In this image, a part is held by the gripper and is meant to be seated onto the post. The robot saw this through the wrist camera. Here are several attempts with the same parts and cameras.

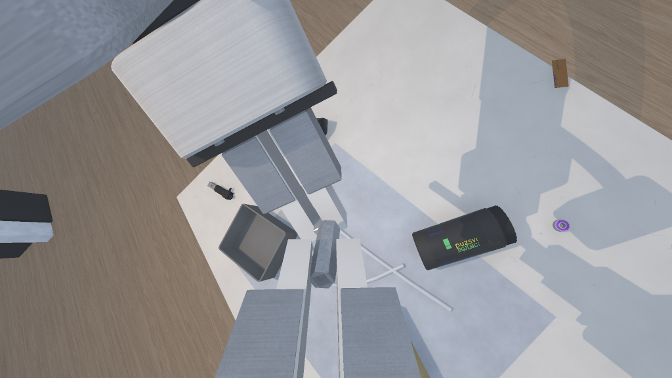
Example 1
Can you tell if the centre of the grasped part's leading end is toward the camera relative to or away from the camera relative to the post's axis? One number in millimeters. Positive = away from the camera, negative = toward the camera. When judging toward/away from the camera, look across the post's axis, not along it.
-4.8

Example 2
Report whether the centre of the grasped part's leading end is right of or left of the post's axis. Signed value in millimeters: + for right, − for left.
5.4

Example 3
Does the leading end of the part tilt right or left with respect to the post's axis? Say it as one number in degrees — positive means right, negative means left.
5

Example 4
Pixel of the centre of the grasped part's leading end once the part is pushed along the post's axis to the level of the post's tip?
(329, 226)

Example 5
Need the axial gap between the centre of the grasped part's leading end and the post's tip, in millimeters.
1.0

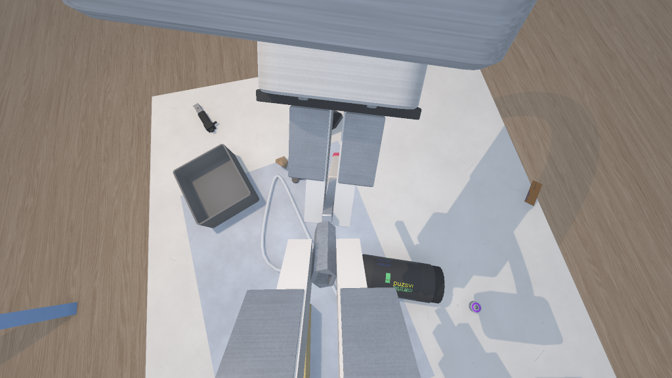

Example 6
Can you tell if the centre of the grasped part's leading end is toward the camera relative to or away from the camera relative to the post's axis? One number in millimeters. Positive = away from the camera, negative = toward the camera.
0.1

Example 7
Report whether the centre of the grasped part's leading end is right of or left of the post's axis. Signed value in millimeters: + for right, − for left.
0.0

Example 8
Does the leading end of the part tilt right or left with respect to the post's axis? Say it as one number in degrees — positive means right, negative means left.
-5

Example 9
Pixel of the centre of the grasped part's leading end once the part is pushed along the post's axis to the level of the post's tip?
(326, 219)

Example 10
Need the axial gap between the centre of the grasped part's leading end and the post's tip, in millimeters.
10.2

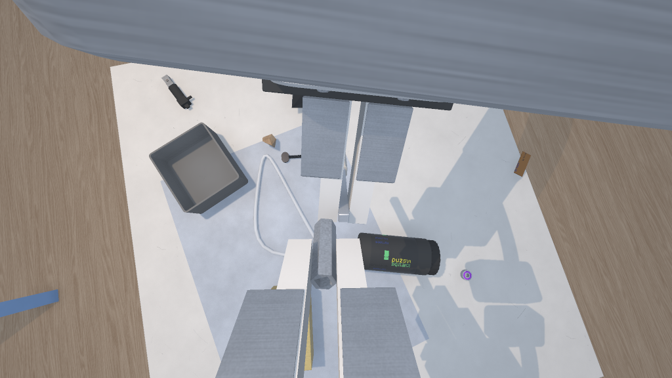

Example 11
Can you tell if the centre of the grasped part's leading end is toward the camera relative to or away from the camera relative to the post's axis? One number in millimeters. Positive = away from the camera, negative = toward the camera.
3.9

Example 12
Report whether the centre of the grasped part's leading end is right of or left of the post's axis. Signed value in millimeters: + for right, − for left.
-11.1

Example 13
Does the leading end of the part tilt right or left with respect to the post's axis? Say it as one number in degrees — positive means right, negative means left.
0

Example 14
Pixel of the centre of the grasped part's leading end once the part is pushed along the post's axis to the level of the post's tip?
(325, 223)

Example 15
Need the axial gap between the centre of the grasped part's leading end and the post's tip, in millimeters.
1.2

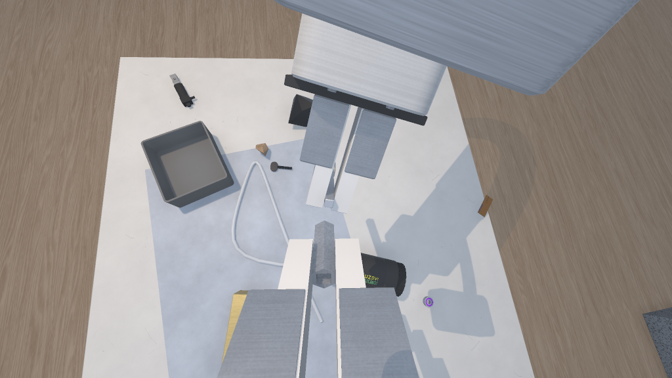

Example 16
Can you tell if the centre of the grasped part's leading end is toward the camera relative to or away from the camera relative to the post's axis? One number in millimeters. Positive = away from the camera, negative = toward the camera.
1.7

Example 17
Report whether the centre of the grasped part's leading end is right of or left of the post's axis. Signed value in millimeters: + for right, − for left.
-2.3

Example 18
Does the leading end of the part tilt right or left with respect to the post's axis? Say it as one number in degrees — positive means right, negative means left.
-1

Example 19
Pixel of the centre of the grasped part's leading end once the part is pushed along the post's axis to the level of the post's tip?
(325, 205)

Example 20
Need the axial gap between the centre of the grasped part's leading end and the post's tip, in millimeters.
26.3

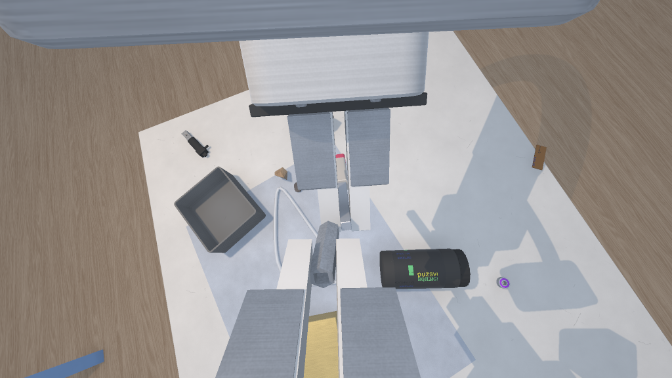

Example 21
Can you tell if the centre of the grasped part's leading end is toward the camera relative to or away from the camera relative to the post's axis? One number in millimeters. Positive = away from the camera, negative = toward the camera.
1.1

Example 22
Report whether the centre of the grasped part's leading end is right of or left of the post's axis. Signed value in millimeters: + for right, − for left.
-10.0

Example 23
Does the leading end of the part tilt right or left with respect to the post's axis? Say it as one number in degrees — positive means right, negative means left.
5

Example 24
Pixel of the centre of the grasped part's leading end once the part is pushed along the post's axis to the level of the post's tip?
(329, 228)

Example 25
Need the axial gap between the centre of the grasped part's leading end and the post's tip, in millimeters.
0.7

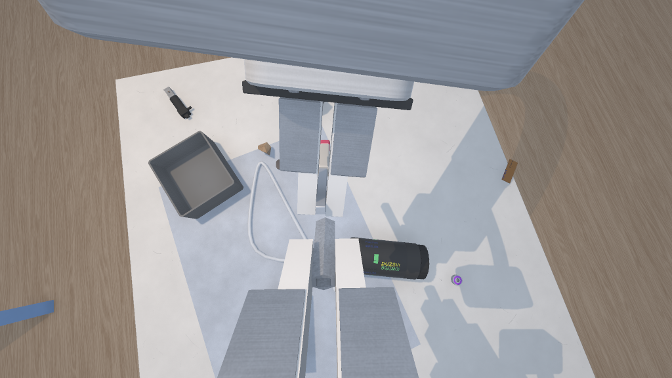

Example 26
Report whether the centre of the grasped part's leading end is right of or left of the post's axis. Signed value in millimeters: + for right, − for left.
3.6

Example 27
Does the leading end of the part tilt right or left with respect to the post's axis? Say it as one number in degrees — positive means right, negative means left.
0

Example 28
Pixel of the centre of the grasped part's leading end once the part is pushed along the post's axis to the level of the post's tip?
(326, 210)

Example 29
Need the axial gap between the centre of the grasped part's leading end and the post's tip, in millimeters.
13.7
